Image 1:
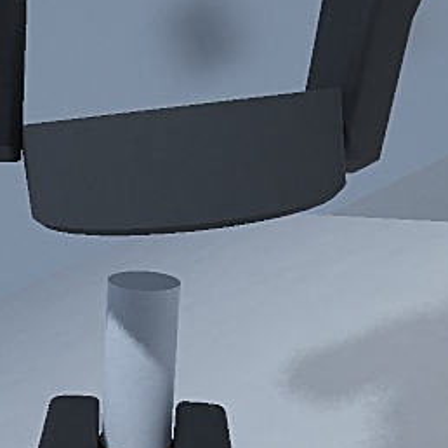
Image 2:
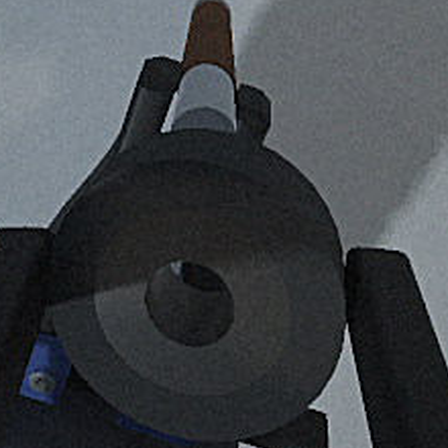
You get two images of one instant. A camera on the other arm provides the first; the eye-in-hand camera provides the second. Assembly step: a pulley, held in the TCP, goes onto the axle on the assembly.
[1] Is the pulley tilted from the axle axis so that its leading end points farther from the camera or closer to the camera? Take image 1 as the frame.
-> Farther
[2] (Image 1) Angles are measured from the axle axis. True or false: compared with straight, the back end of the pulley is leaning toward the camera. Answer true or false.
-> true
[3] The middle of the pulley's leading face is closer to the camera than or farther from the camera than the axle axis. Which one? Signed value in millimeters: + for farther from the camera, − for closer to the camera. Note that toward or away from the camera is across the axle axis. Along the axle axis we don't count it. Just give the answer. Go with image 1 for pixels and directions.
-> -9.7
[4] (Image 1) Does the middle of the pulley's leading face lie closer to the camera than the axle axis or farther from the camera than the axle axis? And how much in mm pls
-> Closer, 9.7 mm
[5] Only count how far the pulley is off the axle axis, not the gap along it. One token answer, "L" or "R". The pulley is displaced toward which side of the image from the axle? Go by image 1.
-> R
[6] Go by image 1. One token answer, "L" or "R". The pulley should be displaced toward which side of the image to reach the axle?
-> L
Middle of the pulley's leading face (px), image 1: (185, 199)
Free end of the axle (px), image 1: (144, 280)
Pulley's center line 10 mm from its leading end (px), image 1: (175, 112)
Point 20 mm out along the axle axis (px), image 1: (151, 131)
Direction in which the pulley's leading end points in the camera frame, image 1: [0.12, 0.98, 0.15]
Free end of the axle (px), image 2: (203, 139)
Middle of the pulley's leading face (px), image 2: (206, 254)
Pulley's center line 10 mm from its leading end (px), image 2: (190, 301)
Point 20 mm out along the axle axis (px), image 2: (198, 206)
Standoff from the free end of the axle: 12.4 mm
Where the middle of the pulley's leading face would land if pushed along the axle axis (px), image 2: (208, 207)
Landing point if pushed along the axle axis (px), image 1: (178, 304)
